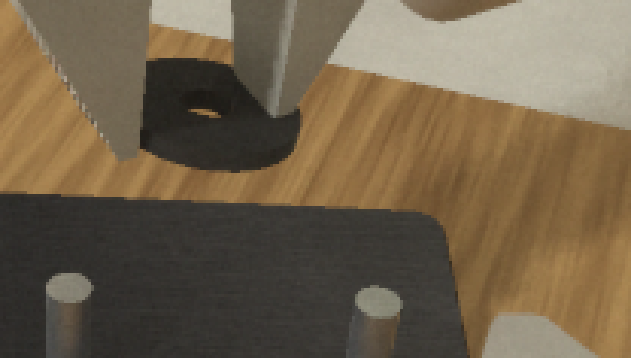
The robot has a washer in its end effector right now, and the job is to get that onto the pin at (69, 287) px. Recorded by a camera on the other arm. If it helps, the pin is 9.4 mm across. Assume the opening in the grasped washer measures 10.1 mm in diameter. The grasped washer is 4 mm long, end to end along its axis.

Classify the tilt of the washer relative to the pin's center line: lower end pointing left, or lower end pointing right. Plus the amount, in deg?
7° left
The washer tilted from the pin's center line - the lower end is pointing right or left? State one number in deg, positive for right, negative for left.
-7
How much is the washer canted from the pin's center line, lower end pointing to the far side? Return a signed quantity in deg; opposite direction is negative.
-6
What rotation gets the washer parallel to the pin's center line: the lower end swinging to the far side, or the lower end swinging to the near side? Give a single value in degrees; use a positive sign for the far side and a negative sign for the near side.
6
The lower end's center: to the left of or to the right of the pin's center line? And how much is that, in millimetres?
24.5 mm right
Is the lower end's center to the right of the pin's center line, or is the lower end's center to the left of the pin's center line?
right
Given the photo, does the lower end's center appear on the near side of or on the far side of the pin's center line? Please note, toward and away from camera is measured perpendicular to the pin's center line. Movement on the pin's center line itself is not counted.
far side
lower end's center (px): (203, 122)
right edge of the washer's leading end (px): (297, 136)
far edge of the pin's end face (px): (70, 272)
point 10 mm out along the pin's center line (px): (69, 249)
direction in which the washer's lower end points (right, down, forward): [-0.15, 0.79, 0.59]
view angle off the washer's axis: 62°
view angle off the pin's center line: 50°
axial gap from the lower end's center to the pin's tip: 37.0 mm
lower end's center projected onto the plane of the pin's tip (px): (190, 272)
